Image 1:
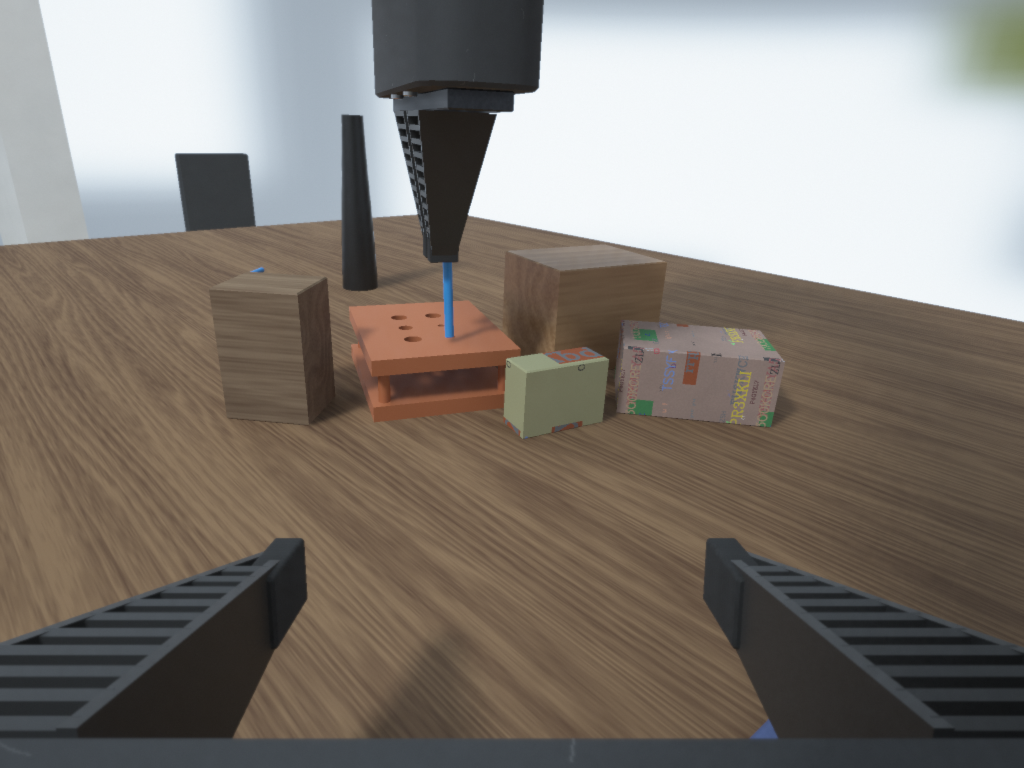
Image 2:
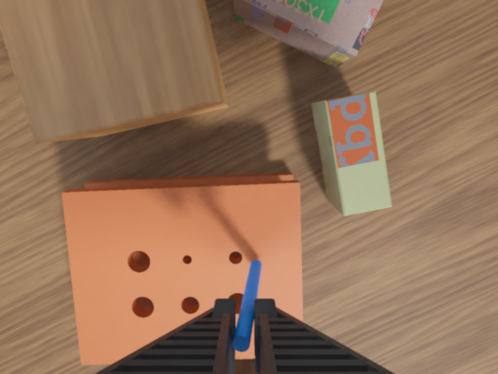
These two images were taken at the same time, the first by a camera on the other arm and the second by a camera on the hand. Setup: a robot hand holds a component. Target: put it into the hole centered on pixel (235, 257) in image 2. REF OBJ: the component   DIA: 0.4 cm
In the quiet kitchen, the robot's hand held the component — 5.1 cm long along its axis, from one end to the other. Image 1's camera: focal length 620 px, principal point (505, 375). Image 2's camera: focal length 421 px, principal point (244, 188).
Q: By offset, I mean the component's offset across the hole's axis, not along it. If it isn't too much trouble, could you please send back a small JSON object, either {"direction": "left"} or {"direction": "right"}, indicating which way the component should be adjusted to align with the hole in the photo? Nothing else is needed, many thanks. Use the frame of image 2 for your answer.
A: {"direction": "left"}
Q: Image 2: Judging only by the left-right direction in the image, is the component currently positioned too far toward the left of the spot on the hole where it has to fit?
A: No
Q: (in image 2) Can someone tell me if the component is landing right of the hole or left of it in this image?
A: It's landing right of it.
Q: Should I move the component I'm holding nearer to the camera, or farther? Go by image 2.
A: I should move it nearer.
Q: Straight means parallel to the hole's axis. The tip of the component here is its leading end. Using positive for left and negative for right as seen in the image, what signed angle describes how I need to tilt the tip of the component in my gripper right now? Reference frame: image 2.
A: 5°
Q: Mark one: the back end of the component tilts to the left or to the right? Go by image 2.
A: left
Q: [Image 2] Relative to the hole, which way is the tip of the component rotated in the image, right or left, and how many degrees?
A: Right, 5 degrees
